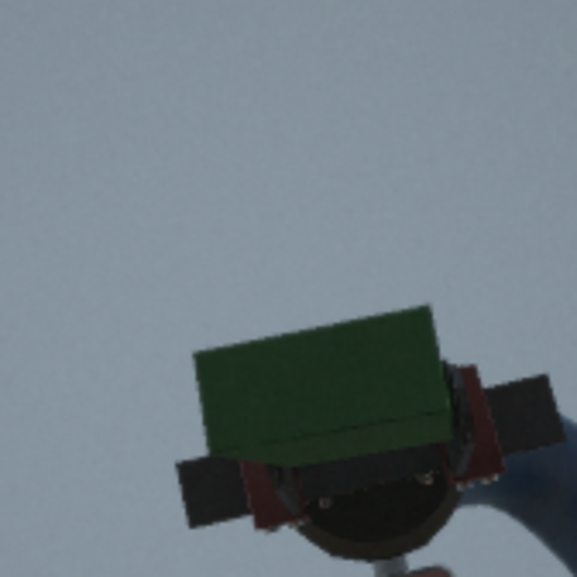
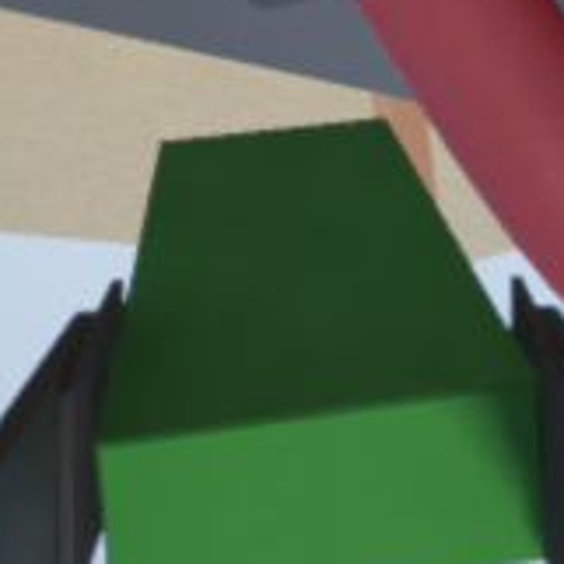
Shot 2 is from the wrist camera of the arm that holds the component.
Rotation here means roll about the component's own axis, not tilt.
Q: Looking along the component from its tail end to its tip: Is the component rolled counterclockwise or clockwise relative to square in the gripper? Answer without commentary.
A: counterclockwise
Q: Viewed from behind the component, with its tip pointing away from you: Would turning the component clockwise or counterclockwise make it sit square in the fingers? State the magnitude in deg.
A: 4° clockwise
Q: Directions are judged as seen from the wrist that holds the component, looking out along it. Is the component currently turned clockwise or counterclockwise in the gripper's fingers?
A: counterclockwise
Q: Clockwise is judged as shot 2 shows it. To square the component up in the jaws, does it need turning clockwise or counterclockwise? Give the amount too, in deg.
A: 4° clockwise
